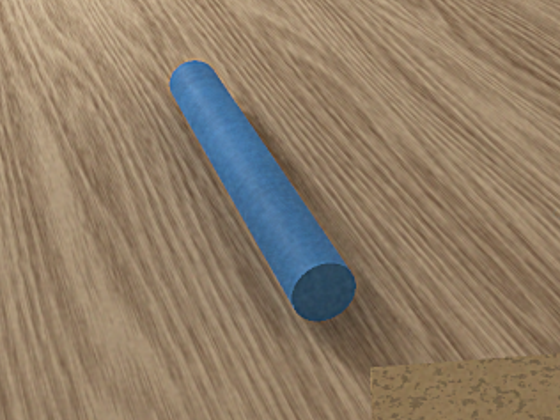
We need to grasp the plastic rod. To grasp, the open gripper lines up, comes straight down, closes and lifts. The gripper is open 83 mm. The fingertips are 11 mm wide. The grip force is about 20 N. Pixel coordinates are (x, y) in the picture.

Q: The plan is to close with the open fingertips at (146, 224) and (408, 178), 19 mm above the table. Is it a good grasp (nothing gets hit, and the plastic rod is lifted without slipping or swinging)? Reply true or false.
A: false
